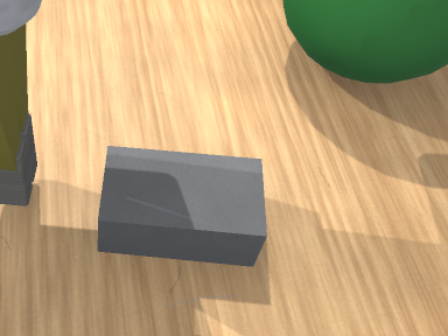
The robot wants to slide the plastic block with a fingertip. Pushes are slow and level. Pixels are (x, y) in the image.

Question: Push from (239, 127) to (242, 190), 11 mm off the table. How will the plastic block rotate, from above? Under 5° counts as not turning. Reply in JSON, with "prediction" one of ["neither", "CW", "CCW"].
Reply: {"prediction": "CW"}
